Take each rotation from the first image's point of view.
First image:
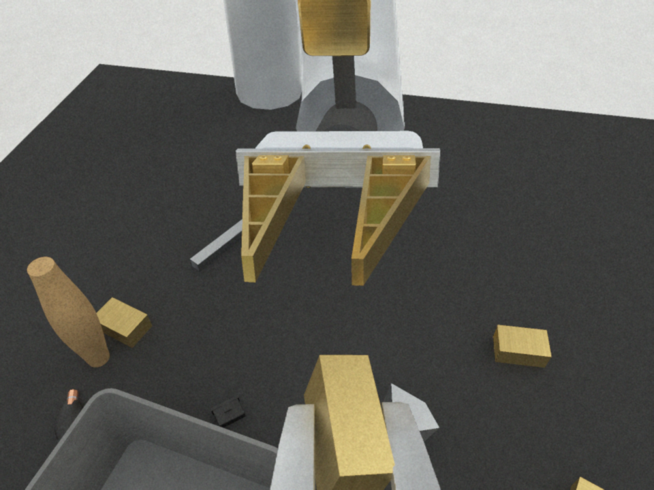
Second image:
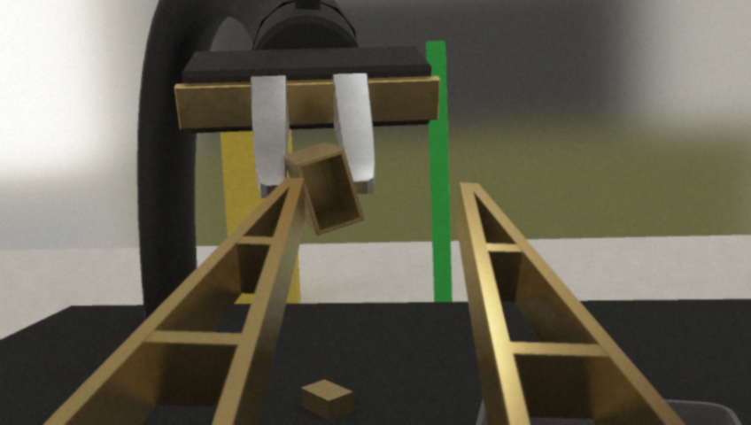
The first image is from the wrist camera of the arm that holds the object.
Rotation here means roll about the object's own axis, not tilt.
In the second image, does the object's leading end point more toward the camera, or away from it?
toward
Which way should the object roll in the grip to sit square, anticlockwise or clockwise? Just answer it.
anticlockwise
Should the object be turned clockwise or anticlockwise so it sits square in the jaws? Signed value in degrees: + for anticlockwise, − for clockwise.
+14
